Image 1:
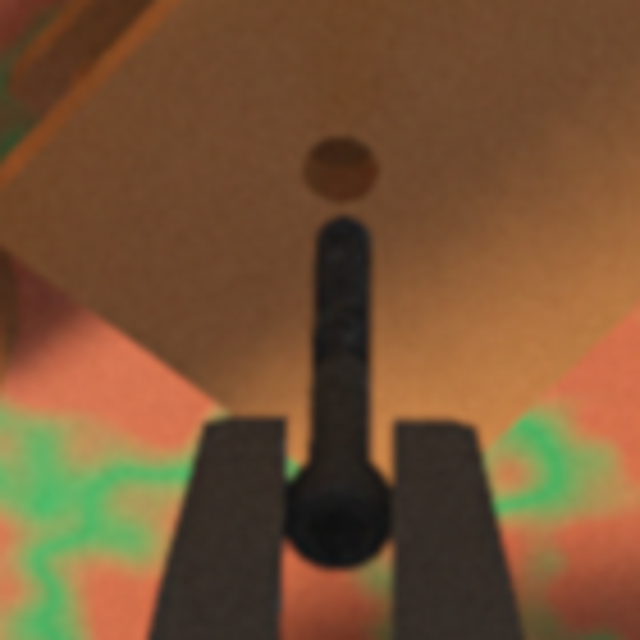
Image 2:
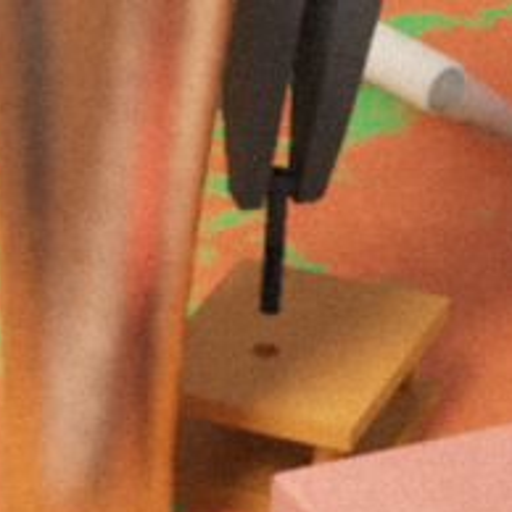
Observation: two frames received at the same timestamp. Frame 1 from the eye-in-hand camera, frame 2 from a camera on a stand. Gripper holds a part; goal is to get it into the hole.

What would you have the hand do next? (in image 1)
It's lined up and straight, so guide it straight in.
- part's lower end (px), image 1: [343, 239]
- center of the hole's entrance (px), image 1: [340, 170]
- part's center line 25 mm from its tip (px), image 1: [338, 505]
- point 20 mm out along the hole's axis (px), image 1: [336, 356]
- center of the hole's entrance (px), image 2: [265, 350]
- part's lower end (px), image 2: [269, 310]
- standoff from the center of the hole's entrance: 8.0 mm
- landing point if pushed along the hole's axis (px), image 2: [267, 350]
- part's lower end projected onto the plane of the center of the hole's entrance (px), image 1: [345, 170]
